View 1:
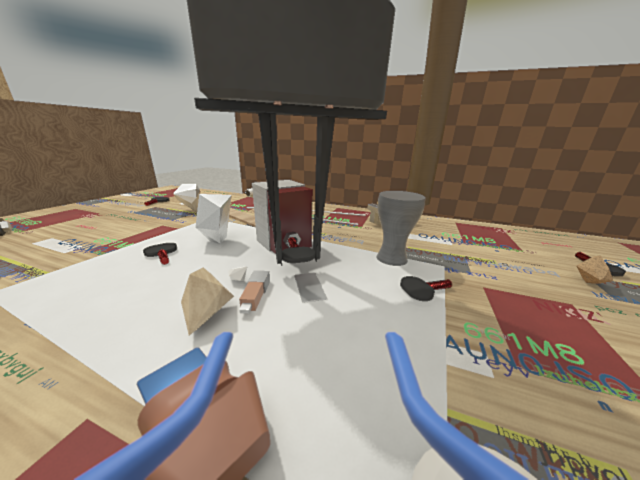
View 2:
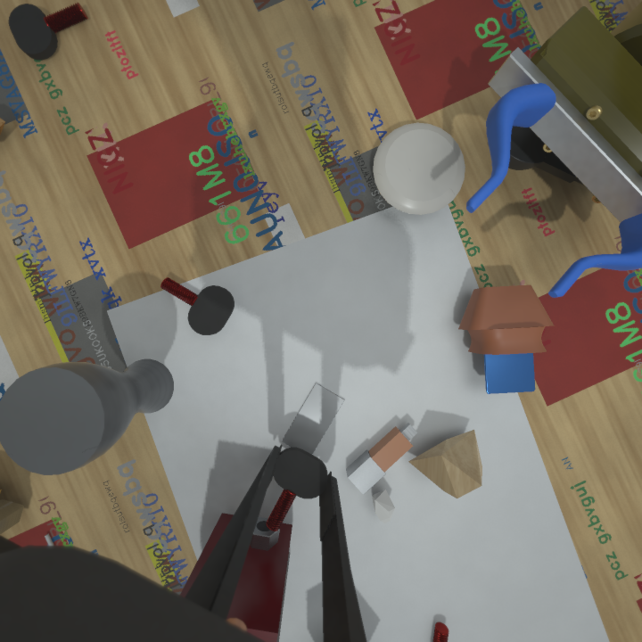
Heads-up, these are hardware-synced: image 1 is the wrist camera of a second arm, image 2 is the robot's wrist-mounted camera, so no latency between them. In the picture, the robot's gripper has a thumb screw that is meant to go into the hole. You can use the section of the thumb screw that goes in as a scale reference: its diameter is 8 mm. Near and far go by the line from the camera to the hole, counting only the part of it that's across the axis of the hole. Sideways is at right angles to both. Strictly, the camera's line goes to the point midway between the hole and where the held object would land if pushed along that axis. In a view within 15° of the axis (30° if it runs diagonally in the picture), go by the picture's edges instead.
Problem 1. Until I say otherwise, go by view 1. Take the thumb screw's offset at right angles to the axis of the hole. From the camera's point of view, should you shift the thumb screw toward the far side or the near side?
The far side
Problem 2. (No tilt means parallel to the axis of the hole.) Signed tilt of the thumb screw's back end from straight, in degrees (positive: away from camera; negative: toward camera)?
-13°
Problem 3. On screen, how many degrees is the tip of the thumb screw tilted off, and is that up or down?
13°, up
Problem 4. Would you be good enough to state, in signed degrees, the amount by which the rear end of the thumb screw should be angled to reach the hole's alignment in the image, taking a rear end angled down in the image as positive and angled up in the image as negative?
-13°
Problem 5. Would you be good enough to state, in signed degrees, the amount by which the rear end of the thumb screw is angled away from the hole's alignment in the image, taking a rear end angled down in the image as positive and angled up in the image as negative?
+13°
